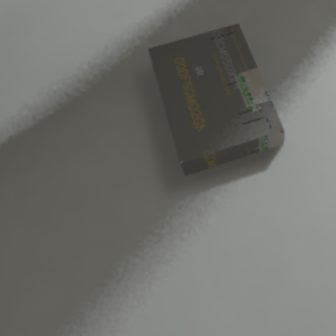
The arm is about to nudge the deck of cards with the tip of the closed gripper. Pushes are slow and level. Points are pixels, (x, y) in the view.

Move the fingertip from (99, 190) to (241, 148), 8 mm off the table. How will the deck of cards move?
It slides, and turns counterclockwise by about 35° (seen from above).
